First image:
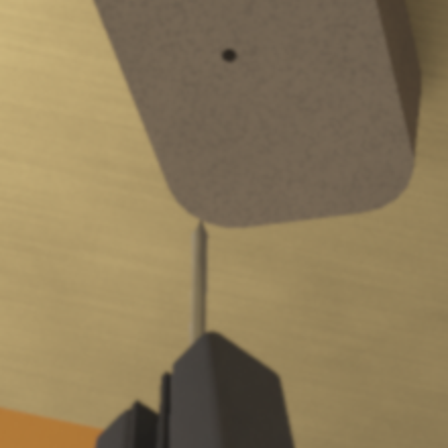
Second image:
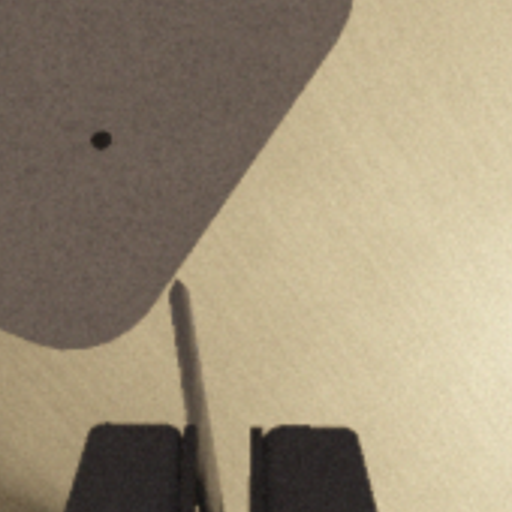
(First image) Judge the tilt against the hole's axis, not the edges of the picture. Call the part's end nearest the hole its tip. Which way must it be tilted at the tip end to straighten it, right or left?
right

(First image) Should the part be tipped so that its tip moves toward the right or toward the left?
Its tip should move toward the right.

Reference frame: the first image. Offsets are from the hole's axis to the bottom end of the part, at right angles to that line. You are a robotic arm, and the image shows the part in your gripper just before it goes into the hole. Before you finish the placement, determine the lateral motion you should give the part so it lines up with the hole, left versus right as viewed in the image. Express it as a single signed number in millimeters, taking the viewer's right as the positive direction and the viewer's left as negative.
-2.3 mm

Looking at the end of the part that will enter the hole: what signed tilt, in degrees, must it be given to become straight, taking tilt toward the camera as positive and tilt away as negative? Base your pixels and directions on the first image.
5°

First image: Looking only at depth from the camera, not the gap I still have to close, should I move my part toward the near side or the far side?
Toward the near side.

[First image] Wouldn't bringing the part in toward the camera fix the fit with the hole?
Yes

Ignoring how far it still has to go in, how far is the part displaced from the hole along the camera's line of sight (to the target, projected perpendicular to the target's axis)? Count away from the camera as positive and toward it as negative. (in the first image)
+2.6 mm
